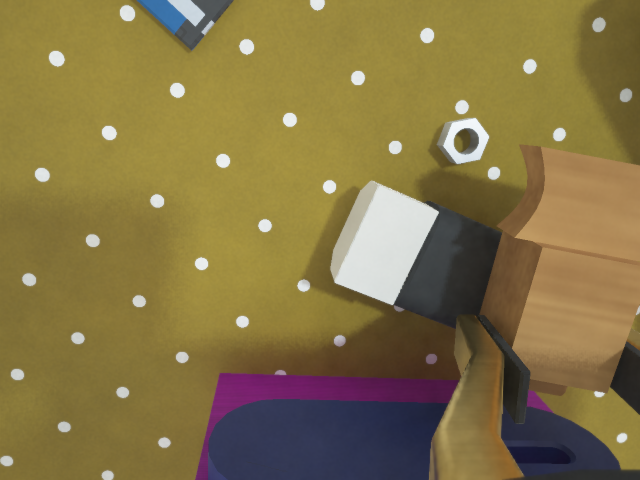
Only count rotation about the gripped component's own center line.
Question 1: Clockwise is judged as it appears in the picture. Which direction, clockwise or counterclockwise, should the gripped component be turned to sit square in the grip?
Counterclockwise
